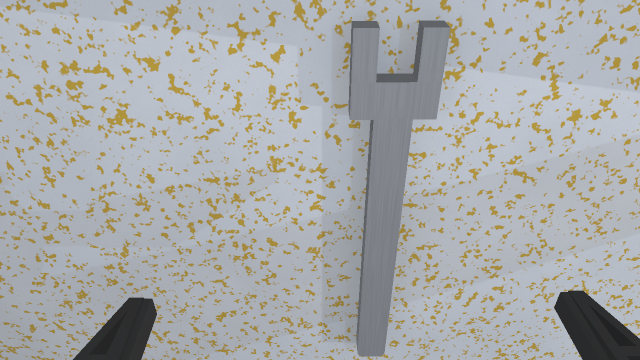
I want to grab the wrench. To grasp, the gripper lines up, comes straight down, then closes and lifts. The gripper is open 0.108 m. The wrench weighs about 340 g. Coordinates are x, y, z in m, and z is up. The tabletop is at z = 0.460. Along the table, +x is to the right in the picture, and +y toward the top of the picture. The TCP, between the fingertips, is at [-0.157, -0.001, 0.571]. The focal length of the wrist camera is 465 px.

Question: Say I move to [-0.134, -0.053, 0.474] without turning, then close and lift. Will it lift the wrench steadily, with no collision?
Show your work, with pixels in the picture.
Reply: Open fingertips: [276, 225] and [489, 222]
Their height above the table: 0.014 m
Way in: clear.
Between the pads: nothing. They close 0.003 m short of it.
Answer: No.

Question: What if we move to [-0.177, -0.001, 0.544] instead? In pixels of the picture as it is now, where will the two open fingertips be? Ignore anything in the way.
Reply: [118, 239] and [458, 234]

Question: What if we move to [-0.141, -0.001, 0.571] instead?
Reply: [217, 304] and [617, 298]

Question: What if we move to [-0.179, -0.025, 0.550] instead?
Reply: [120, 309] and [443, 304]

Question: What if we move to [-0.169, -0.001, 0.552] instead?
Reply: [133, 256] and [489, 251]

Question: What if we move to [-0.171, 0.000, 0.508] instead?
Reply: [165, 176] and [448, 172]
